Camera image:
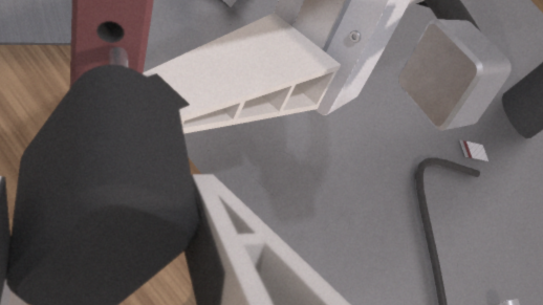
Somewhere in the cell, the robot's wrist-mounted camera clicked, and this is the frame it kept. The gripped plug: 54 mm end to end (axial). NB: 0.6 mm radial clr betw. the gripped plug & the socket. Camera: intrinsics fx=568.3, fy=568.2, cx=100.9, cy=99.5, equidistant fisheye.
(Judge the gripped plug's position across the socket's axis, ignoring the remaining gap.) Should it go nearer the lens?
Yes
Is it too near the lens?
No
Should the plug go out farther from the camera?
No
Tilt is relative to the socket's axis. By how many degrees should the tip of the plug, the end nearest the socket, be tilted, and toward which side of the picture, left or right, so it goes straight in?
7.2° to the right
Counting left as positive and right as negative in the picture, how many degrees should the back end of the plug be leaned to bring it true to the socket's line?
7.2°
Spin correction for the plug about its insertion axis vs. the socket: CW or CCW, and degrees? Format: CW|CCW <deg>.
CCW 28.2
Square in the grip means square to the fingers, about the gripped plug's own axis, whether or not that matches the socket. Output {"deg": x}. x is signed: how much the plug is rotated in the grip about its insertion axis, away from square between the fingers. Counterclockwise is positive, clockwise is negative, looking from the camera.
{"deg": -31.9}
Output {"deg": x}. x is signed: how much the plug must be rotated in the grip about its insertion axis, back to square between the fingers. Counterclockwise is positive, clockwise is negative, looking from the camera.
{"deg": 31.9}
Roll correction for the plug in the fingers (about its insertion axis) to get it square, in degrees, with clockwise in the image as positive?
-31.9°
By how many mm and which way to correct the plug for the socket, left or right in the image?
1.9 mm right
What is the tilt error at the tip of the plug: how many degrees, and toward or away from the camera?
9.3° away from the camera
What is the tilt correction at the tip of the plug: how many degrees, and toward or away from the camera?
9.3° toward the camera
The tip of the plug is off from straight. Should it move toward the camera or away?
toward
